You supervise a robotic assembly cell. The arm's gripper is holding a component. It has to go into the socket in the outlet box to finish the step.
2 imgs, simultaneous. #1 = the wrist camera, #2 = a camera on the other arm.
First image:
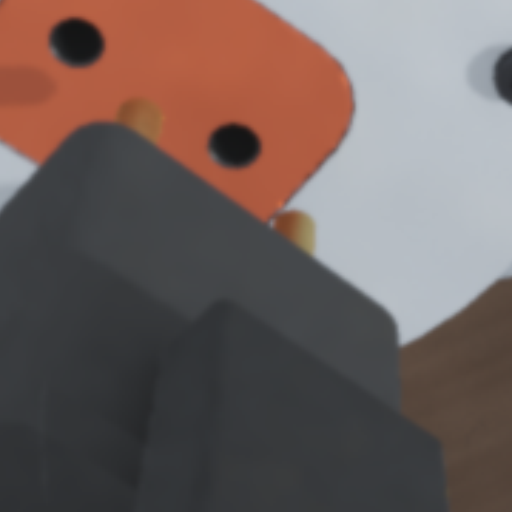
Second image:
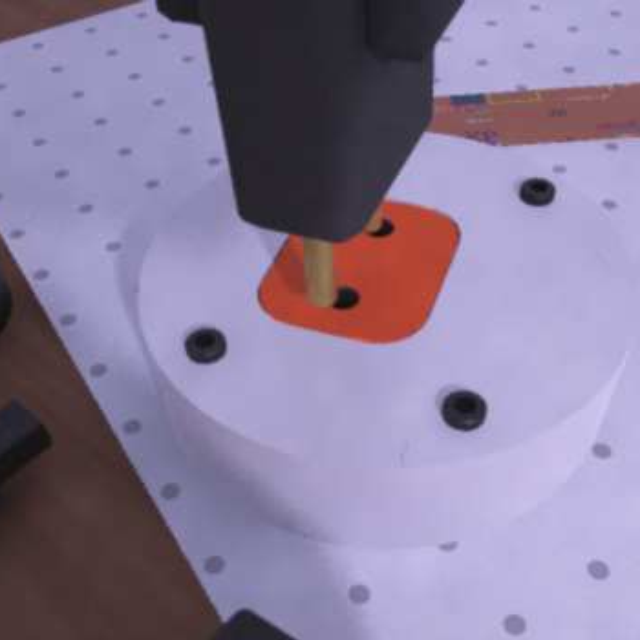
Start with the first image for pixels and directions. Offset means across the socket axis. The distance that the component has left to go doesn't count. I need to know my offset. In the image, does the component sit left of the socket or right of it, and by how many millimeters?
Right of it, 7.2 mm

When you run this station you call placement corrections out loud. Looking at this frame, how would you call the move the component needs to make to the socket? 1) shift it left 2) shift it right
1

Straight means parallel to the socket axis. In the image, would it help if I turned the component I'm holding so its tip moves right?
No

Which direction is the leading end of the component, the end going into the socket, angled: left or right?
right

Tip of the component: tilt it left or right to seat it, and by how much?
Left by 1.7°

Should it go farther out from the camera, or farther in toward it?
Farther in toward the camera, 3.4 mm.

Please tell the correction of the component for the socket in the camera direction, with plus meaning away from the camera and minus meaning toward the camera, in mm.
-3.4 mm

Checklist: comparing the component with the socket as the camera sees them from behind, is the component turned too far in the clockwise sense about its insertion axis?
Yes

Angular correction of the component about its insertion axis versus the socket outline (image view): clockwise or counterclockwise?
counterclockwise

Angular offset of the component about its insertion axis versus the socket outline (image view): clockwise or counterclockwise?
clockwise

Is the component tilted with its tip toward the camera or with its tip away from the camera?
It's tilted 1.9° with its tip toward the camera.

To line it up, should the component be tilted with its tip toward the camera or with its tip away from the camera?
Tilt it 1.9° with its tip away from the camera.

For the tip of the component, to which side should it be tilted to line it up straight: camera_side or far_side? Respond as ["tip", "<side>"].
["tip", "far_side"]
